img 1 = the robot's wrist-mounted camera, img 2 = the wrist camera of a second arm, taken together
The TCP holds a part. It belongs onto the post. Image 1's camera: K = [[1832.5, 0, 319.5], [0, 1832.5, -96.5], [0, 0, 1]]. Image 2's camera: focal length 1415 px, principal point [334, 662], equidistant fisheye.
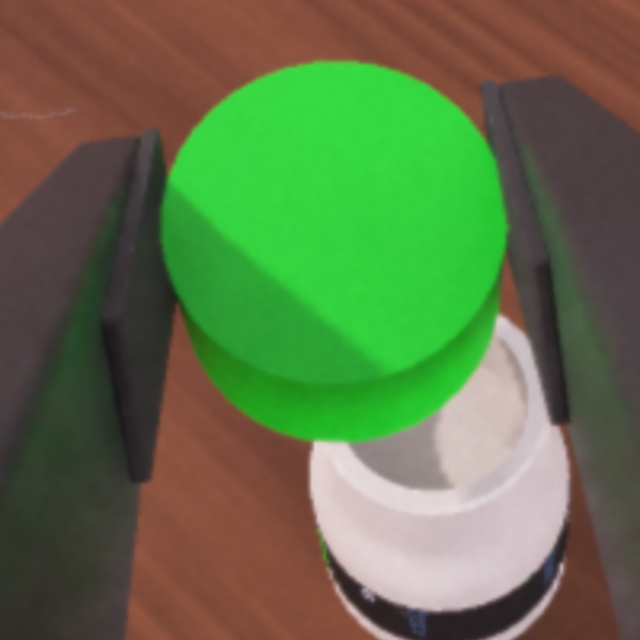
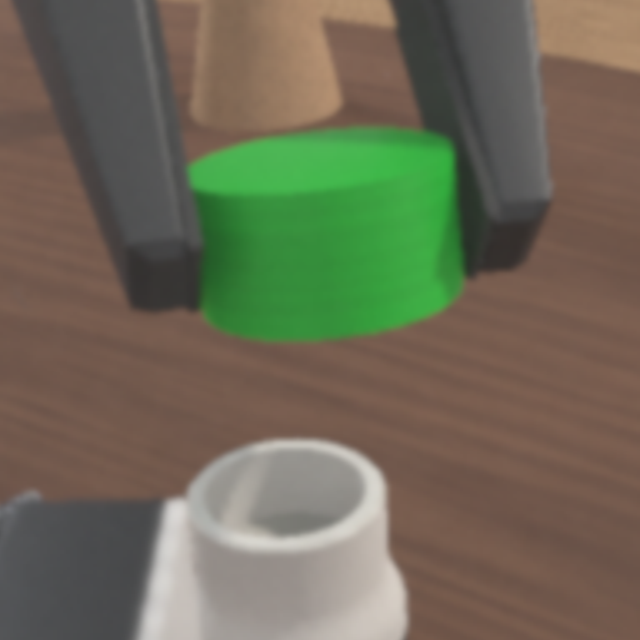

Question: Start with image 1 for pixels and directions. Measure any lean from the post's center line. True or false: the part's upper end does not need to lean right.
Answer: true
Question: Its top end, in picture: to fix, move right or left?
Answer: left
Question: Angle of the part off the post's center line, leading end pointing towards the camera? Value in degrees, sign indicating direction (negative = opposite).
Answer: -8
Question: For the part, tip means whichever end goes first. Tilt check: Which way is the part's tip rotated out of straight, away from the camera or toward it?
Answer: The tip is rotated 8° away from the camera.
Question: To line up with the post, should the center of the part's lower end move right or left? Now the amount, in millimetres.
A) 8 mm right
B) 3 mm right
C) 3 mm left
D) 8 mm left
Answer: A
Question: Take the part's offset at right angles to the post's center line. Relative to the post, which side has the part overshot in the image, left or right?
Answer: Left
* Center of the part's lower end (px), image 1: [340, 285]
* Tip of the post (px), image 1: [431, 398]
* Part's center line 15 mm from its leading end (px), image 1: [334, 223]
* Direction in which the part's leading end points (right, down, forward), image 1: [0.05, 0.55, 0.84]
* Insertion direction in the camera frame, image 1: [0.09, 0.65, 0.75]
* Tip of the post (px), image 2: [284, 490]
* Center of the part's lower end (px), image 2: [332, 295]
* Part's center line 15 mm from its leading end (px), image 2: [318, 174]
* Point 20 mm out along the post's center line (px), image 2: [272, 353]
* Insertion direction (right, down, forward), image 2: [0.05, 0.75, 0.65]
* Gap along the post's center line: 27 mm
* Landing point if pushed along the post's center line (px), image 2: [344, 480]
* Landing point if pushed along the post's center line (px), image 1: [360, 406]
